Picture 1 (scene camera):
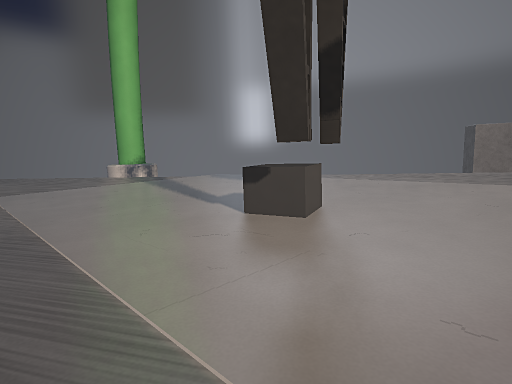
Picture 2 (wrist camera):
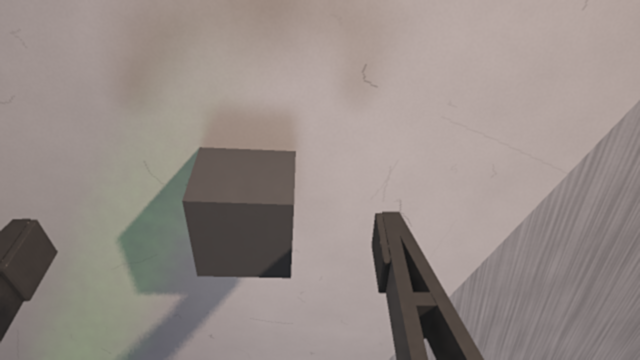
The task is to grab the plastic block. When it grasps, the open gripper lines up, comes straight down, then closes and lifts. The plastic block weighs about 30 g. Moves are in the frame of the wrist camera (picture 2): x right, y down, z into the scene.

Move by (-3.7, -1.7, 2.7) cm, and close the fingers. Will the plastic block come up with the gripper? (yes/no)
no
